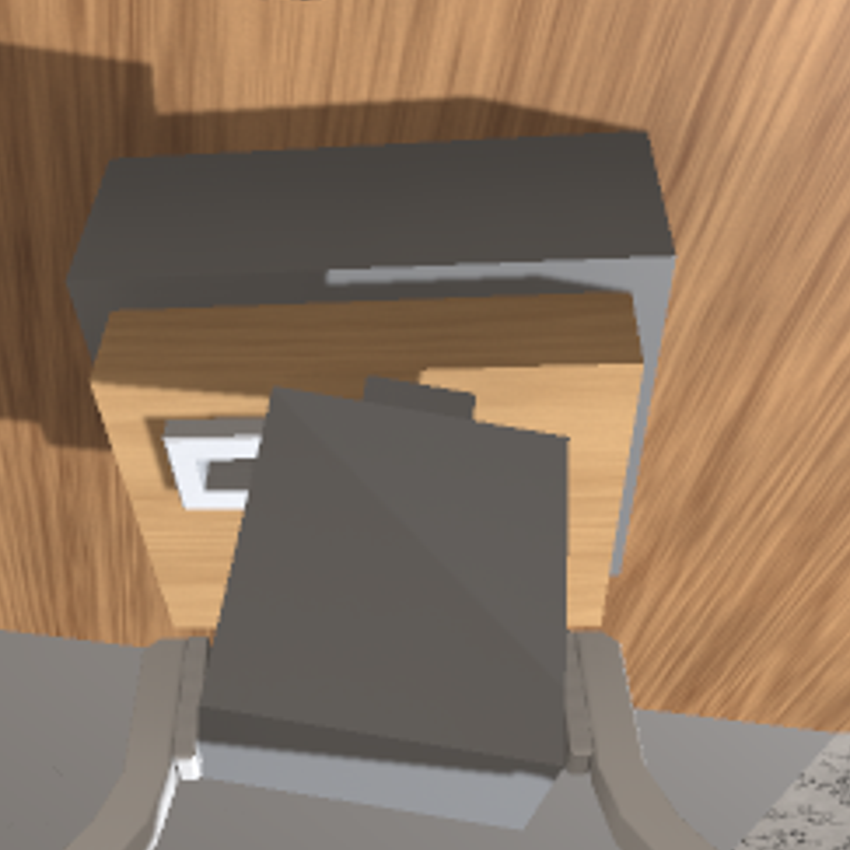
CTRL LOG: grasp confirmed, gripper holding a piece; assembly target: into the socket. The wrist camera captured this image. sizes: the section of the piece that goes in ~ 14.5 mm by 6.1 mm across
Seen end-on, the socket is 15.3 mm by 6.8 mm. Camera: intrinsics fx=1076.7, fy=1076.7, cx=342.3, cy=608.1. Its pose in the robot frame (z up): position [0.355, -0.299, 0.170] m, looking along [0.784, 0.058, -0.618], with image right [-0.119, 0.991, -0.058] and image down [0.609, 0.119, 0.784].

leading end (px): (417, 399)
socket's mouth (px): (249, 475)
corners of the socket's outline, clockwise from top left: (195, 459), (297, 457), (302, 490), (203, 492)
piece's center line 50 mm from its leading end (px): (375, 732)
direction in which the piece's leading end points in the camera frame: [0.13, -0.82, 0.56]
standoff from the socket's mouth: 4 mm
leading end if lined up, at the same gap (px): (246, 493)
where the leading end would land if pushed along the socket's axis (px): (418, 381)

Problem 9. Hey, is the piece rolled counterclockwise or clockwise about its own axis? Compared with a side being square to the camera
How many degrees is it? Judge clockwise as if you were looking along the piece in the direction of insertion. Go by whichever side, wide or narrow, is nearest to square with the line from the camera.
clockwise, 4 degrees

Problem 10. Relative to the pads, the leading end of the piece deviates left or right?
right

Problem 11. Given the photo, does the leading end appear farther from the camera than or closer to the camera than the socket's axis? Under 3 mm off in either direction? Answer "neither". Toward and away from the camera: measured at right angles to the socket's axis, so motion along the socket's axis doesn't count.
closer

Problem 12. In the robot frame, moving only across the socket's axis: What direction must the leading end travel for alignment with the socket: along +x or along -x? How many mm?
+x, 22 mm

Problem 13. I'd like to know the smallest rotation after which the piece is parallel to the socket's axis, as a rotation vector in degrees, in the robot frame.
[-4, -5, 0]

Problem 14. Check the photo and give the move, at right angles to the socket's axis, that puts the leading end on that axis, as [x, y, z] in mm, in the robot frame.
[21.9, -21.7, 0.0]

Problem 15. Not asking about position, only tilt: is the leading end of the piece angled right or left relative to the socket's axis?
right

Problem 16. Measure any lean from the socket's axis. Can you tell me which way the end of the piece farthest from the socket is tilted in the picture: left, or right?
Left

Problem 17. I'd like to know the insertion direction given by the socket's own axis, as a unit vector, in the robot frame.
[0.00, 0.00, -1.00]

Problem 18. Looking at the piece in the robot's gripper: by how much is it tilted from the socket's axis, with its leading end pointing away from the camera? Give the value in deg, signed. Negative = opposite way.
-4

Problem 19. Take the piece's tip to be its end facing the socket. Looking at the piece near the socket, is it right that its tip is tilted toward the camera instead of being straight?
Yes

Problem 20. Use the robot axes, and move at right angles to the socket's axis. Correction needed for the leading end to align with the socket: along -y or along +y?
-y

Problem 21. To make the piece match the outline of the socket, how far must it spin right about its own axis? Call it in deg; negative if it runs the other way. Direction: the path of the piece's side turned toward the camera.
-12

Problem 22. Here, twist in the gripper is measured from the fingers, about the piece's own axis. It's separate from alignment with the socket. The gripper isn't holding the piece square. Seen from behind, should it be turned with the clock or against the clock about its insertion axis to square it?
It should be turned against the clock.

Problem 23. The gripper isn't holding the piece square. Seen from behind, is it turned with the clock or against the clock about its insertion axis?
It's turned with the clock.
